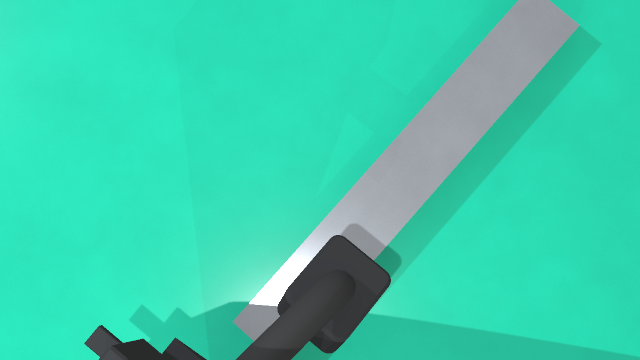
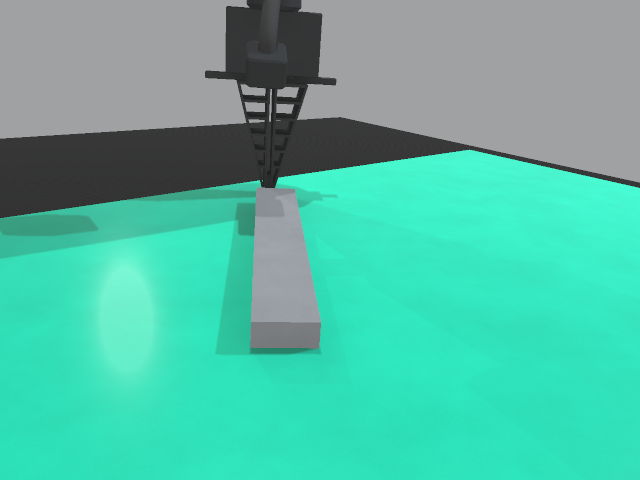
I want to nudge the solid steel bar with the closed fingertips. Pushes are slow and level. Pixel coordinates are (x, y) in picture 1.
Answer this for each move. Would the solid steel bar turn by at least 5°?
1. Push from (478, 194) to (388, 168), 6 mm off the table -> No.
